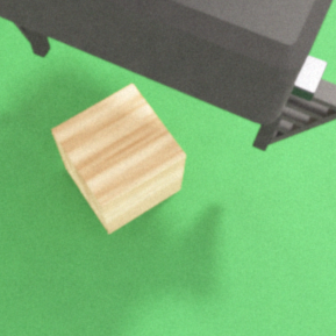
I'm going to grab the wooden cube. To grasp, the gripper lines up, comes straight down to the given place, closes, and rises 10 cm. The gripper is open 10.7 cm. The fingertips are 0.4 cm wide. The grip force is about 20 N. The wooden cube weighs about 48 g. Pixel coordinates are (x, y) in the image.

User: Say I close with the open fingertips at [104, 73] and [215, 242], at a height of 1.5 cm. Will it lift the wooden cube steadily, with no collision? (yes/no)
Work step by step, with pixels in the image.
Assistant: Way in: clear.
The fingers overlap it by 2.8 cm from their tips.
Width at the pads: 4.2 cm
Once gripped, the pads press on it head-on.
Weight: about 48 g
Center of mass: [120, 161], 2.1 cm horizontally from the middle of where it's gripped
The pads can hold that.
Answer: yes
